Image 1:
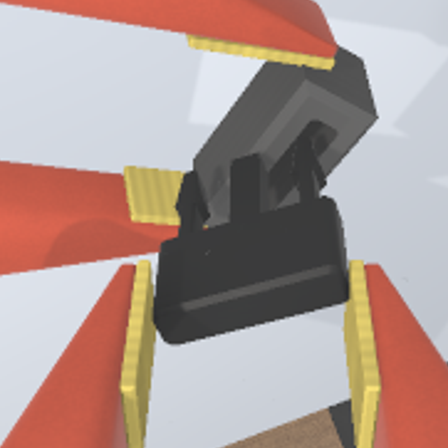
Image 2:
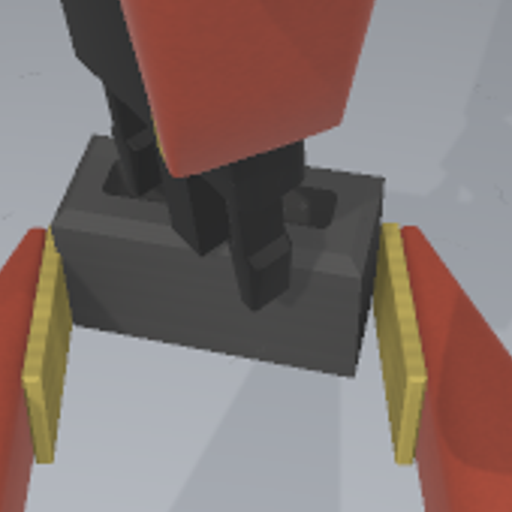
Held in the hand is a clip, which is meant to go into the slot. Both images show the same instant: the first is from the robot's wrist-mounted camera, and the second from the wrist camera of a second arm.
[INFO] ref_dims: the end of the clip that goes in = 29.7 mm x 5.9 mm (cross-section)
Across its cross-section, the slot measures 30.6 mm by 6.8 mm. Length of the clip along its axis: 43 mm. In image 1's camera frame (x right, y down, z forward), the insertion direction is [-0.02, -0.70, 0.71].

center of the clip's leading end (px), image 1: (249, 166)
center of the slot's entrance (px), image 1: (282, 178)
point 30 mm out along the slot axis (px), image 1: (295, 280)
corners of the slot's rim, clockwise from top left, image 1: (312, 117), (340, 131), (255, 232), (228, 220)
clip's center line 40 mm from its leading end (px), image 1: (249, 298)
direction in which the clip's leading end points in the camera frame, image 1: [0.03, -0.65, 0.76]
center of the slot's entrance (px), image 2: (218, 192)
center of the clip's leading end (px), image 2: (205, 233)
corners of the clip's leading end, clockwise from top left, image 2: (126, 184), (162, 160), (292, 286), (254, 313)
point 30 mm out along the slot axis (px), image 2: (205, 7)
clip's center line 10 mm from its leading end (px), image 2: (196, 182)
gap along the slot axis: 1 mm
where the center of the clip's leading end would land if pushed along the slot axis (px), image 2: (206, 237)
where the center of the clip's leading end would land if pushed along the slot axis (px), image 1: (249, 164)
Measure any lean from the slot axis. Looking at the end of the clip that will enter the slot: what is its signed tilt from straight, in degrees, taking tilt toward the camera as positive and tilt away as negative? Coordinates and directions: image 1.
-4°
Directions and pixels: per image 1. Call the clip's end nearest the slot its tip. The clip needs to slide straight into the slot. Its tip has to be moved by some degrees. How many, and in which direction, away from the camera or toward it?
4 degrees, toward the camera.
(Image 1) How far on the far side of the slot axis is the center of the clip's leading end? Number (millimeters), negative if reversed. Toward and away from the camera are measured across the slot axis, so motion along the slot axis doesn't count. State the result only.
-5
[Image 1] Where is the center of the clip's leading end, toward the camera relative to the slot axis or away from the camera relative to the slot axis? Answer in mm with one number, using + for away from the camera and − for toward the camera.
-5
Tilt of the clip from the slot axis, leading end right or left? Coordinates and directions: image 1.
right
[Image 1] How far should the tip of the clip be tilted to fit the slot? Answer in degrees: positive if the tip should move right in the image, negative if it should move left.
-3°
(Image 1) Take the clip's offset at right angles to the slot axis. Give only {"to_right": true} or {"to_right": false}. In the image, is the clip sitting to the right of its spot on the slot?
{"to_right": false}
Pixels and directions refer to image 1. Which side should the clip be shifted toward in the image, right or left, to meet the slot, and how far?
Right, 6 mm
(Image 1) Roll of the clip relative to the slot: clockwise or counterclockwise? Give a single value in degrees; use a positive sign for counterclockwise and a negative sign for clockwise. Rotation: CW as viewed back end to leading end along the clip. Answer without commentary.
-38
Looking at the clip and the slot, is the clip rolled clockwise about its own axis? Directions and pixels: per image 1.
yes
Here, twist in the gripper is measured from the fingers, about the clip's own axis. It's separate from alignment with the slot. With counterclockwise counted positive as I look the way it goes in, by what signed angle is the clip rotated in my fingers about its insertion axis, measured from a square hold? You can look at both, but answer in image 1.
19°
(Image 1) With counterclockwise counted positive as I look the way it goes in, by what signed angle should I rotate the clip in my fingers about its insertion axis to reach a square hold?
-19°
